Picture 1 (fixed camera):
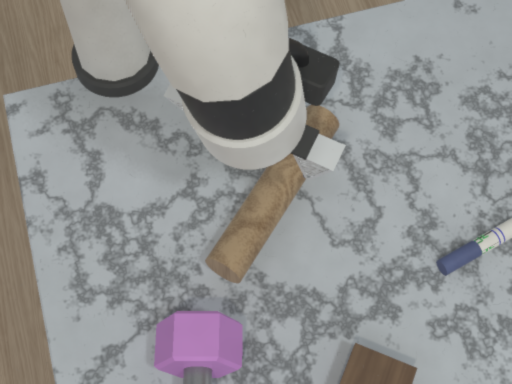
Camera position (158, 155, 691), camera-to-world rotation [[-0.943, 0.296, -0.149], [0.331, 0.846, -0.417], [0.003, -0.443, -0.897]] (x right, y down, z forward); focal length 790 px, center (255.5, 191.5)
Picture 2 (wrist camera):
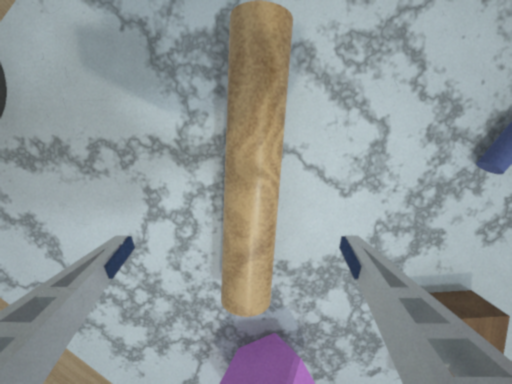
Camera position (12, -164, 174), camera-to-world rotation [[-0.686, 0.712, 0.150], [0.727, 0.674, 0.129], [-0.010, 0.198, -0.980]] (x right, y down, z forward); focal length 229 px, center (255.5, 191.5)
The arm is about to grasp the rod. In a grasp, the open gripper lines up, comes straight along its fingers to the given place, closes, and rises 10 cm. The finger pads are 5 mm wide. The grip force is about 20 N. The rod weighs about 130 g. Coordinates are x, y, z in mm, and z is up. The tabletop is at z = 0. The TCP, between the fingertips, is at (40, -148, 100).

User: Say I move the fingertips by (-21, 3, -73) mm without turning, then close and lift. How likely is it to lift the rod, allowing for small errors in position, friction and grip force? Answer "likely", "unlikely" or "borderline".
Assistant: borderline

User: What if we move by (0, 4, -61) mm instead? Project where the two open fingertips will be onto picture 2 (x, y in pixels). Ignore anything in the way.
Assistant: (192, 204) and (308, 204)

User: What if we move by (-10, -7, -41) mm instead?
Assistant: (177, 186) and (316, 186)
